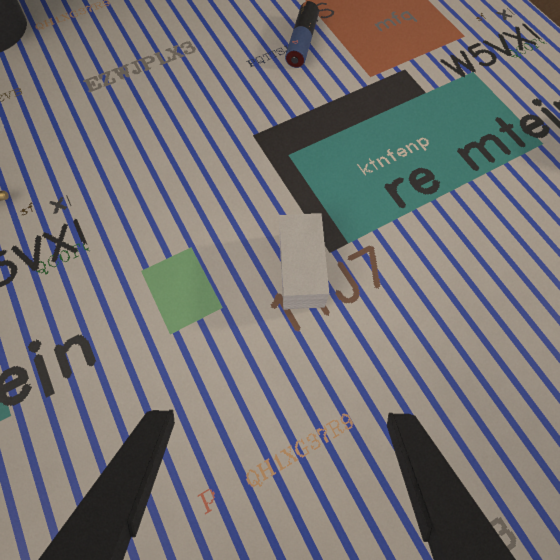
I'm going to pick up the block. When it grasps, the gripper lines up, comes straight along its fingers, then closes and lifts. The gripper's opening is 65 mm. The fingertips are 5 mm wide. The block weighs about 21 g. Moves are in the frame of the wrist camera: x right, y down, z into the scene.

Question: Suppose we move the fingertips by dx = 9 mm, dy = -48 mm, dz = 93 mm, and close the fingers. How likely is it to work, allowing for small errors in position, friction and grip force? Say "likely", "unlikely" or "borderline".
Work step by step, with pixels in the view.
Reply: Open fingertips: (236, 268) and (357, 269)
Their height above the table: 11 mm
Way in: clear.
The fingers overlap it by 19 mm from their tips.
Width at the pads: 22 mm
Once gripped, the pads press on it head-on.
Weight: about 21 g
Center of mass: (302, 261)
The pads can hold that.
Answer: likely

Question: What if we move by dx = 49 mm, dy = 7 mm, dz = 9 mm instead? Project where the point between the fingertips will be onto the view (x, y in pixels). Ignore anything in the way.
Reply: (431, 429)

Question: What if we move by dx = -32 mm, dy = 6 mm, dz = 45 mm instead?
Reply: (202, 394)
